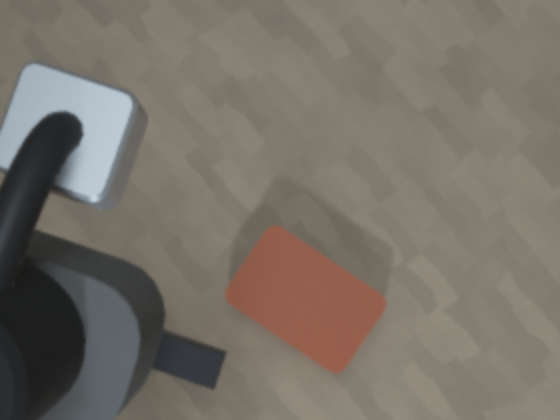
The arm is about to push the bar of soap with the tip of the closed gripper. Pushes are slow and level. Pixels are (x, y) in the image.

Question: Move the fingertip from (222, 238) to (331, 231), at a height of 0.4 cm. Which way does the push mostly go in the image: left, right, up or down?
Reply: right

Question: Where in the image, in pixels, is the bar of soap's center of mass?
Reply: (305, 300)

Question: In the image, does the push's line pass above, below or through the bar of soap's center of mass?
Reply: Above it

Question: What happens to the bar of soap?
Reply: It slides, and turns clockwise by about 40° (seen from above).
